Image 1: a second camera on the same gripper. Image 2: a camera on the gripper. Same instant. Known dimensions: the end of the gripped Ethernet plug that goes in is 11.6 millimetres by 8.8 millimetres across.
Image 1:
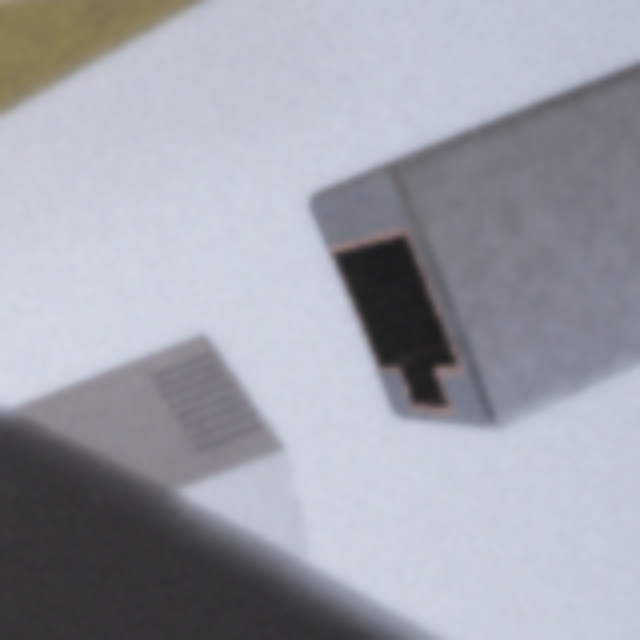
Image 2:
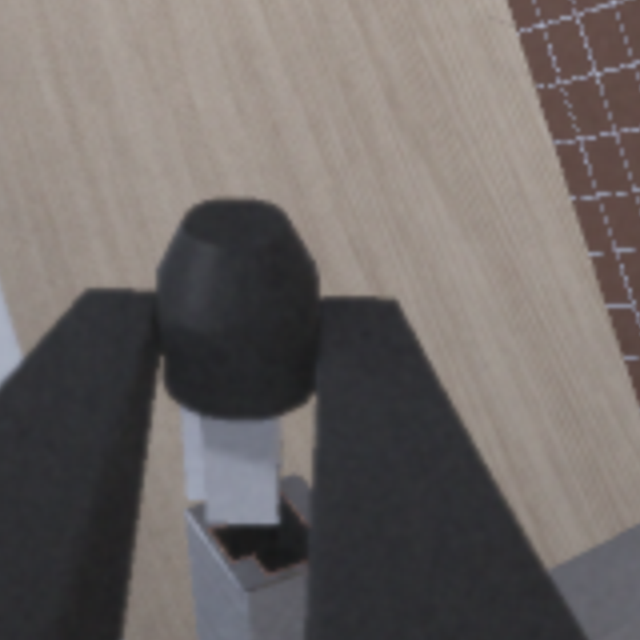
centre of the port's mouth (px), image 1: (392, 305)
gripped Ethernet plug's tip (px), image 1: (259, 438)
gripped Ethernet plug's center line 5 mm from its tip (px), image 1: (169, 472)
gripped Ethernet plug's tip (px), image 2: (246, 488)
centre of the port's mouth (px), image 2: (271, 529)
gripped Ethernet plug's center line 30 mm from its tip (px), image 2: (236, 260)
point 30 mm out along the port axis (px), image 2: (263, 334)
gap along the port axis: 10.1 mm
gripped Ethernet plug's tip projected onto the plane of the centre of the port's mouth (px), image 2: (249, 548)
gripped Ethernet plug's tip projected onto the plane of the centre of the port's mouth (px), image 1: (426, 364)

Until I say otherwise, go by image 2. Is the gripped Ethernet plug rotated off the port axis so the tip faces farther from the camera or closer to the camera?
closer

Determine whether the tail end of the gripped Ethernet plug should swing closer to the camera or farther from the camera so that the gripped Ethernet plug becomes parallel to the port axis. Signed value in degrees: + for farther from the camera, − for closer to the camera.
-4

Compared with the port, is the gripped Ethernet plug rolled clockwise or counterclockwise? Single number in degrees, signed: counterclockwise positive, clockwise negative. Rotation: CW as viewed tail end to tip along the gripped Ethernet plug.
-30

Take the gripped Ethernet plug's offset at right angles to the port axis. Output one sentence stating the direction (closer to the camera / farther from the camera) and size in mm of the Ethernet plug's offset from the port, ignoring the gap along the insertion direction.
The Ethernet plug is 2.8 mm closer to the camera.

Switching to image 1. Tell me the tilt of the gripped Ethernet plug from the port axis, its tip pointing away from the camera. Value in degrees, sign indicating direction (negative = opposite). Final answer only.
-3

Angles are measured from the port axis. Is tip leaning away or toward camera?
toward
